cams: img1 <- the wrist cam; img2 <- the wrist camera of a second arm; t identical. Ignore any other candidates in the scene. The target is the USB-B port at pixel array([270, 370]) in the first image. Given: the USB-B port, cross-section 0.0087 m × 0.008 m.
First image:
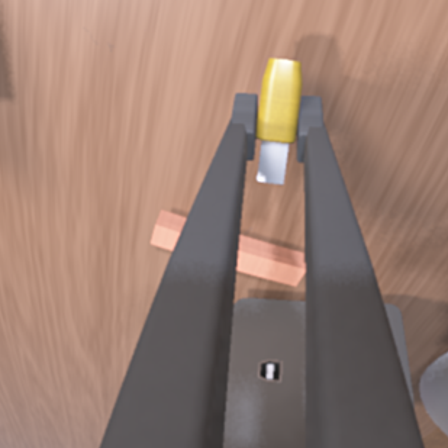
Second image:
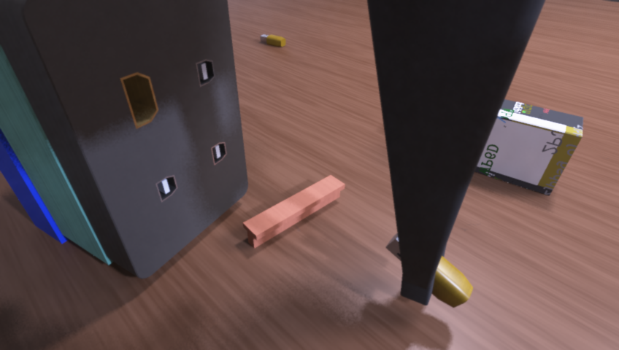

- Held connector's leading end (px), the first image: (270,179)
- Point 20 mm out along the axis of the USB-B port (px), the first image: (271,345)
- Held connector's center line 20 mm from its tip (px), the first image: (278,110)
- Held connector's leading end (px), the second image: (394,237)
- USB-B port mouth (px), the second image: (219,152)
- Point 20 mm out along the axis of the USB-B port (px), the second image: (252,165)
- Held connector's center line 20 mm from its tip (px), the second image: (433,271)
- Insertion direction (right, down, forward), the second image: [-0.86, -0.32, 0.40]
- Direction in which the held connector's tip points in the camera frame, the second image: [-0.74, -0.65, 0.16]
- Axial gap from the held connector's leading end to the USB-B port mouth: 88 mm
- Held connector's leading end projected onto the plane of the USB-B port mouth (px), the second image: (226,170)
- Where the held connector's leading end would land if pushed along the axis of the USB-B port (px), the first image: (264,344)
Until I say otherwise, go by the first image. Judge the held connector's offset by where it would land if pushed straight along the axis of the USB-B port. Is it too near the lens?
No
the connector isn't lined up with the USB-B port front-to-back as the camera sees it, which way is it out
back, away from the camera
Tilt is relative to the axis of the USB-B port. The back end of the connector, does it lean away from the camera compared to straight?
Yes
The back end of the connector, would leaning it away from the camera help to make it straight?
No
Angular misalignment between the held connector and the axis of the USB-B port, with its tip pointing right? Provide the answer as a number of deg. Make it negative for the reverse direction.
-5
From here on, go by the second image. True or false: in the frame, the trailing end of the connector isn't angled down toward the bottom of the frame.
False
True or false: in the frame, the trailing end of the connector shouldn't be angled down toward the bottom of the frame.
True
